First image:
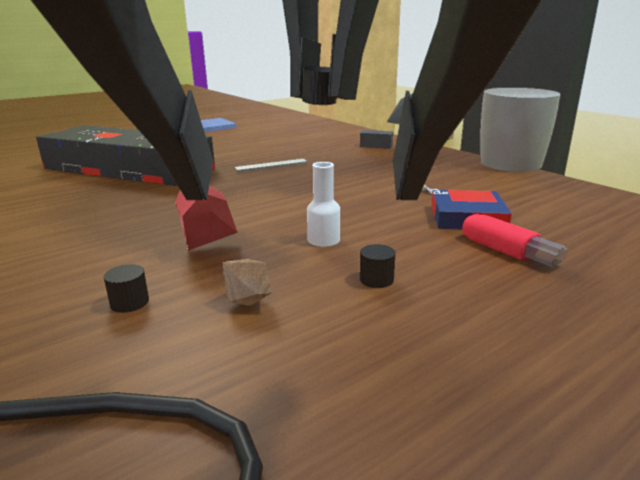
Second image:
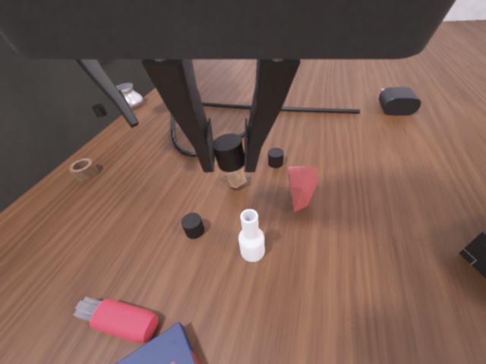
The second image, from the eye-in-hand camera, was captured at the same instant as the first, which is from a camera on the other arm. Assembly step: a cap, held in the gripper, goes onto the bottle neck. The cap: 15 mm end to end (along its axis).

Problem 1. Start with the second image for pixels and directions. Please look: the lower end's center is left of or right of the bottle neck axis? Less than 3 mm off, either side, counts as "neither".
left
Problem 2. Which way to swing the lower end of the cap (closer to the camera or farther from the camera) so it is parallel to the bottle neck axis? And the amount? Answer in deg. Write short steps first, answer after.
If it were straight, the cap would be seen about 51° from end-on
It's seen about 52° from end-on
Its back end leans 52 - 51 = 1° farther from the camera, so its lower end points closer to the camera
Final answer: 1° farther
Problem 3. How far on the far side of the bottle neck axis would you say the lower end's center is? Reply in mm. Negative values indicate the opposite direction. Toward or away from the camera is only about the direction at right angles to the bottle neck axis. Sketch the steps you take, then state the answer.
The second image: lower end at (232, 163), bottle neck at (249, 215)
The first image: lower end at (319, 101), bottle neck at (323, 164)
Let g be the gap along the axis, d the offset away from the second image's camera, and s the offset to the right in the second image
s ≈ -6.3 mm
In the second image it looks 31.0 mm out along the axis: 0.62 g + 0.78 d + 0.03 s = 31.0
In the first image it looks 29.4 mm out along the axis: 0.96 g - 0.23 d + 0.15 s = 29.4
Solving: g = 34.6 mm, d = 12.5 mm
Final answer: +12.5
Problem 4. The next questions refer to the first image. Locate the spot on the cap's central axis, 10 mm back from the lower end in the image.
(320, 79)
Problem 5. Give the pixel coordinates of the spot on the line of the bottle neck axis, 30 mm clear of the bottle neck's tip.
(322, 106)
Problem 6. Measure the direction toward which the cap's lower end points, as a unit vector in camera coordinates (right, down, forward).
[-0.06, 0.89, 0.45]
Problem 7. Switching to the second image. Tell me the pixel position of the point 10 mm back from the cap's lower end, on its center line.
(228, 149)
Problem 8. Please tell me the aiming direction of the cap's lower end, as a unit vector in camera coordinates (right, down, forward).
[0.18, 0.71, 0.69]
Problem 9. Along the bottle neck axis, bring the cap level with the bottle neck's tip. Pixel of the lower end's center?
(237, 202)
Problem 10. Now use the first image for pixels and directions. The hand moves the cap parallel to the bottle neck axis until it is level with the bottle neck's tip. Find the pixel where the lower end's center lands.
(320, 172)
